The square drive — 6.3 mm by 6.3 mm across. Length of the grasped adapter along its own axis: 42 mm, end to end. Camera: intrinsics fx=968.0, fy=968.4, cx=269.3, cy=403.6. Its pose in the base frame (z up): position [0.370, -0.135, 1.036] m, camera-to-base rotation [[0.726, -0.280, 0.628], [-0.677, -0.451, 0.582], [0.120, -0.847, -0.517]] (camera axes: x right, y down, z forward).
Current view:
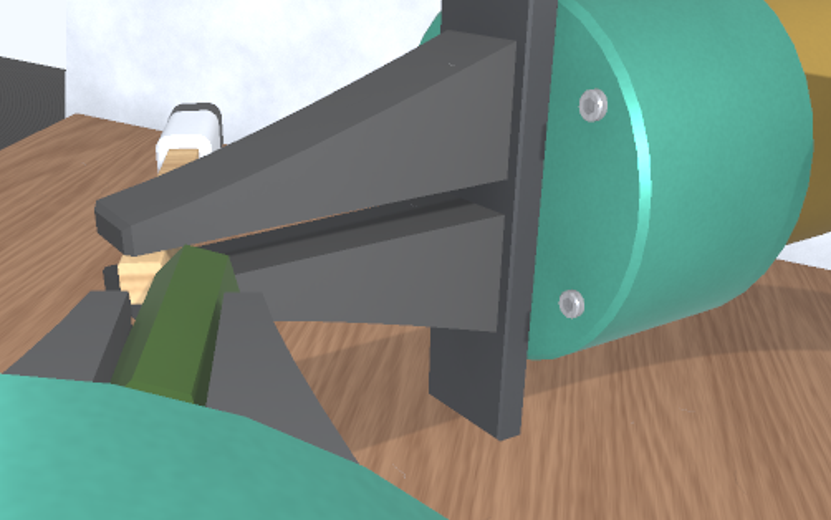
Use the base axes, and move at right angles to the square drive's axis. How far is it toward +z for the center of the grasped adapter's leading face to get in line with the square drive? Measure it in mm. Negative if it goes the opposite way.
-1.4
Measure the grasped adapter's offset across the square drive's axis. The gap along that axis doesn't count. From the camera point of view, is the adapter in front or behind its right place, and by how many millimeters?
In front, 3.0 mm
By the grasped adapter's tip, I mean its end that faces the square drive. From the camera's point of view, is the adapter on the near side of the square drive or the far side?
The near side.
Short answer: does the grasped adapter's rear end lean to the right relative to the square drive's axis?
No
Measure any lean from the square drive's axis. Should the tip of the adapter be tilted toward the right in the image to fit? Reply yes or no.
no
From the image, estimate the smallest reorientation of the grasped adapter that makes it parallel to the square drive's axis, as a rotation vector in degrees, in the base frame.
[0, 0, 2]
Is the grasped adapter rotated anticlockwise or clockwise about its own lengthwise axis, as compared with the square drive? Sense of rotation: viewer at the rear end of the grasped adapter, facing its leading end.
Clockwise
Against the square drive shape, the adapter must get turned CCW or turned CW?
CCW
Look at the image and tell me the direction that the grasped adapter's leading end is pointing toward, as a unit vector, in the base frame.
[0.73, 0.69, -0.04]
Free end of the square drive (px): (141, 283)
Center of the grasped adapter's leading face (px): (198, 284)
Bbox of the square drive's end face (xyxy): [117, 261, 165, 304]
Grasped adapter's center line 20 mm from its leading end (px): (179, 343)
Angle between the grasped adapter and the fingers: 2.3 deg
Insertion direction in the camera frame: [0.02, -0.48, 0.88]
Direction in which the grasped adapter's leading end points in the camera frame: [0.06, -0.48, 0.87]
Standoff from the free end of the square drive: 1.2 mm
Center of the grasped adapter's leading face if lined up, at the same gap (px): (140, 286)
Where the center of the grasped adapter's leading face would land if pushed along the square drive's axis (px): (199, 281)
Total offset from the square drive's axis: 8.5 mm
